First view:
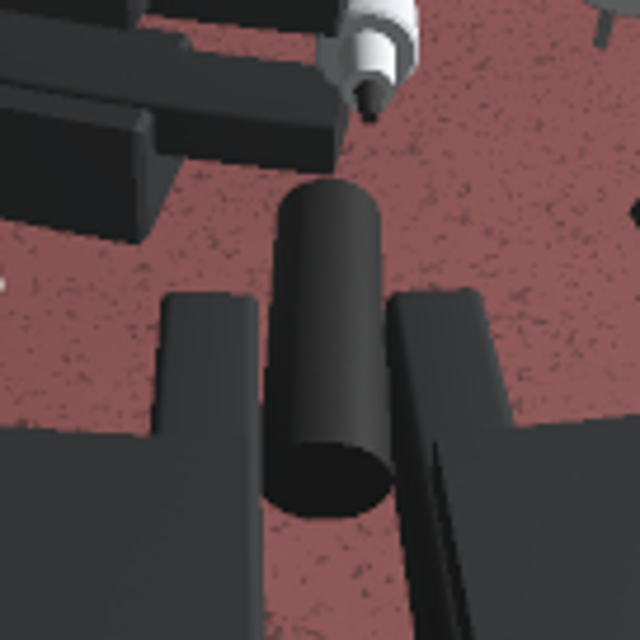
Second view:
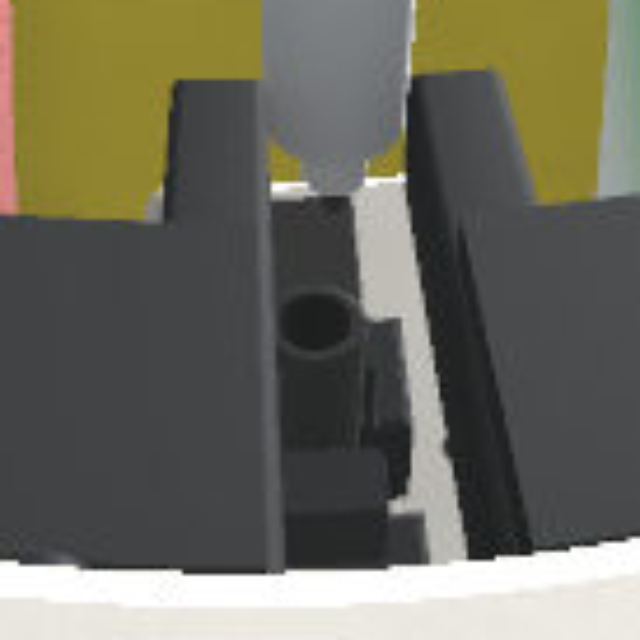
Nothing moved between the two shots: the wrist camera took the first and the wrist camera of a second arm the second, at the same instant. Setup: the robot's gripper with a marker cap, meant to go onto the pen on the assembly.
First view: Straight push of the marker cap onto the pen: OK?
Not yet. Shift the marker cap 4.5 mm right and 1.7 mm toward the camera. Then push it straight on.
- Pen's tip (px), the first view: [369, 118]
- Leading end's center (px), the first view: [328, 216]
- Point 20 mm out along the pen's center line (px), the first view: [373, 226]
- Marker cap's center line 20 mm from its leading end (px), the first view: [326, 346]
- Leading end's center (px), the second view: [314, 322]
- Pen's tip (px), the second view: [333, 205]
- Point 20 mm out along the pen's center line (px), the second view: [330, 307]
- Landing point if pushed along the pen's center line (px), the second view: [315, 240]
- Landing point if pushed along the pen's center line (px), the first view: [329, 131]
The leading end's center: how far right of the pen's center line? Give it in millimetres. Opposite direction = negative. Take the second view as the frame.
-1.6
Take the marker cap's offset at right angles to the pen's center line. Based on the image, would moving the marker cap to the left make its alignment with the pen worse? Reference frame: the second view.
Yes
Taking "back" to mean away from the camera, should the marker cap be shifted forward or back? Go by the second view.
back
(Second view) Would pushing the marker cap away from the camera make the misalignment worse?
No
